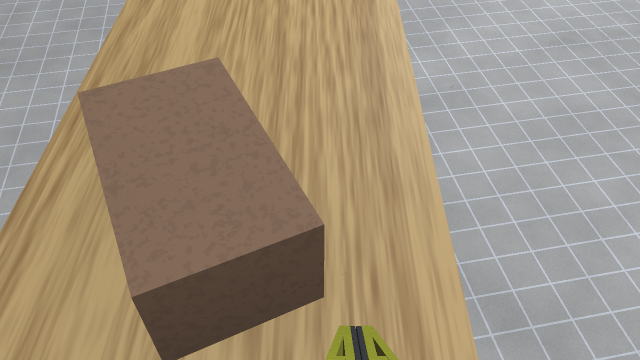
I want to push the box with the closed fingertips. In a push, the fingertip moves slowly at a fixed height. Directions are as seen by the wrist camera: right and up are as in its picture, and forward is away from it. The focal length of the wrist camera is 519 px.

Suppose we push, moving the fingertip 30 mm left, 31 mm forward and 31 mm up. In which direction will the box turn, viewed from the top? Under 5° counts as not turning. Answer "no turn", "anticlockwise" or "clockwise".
no turn
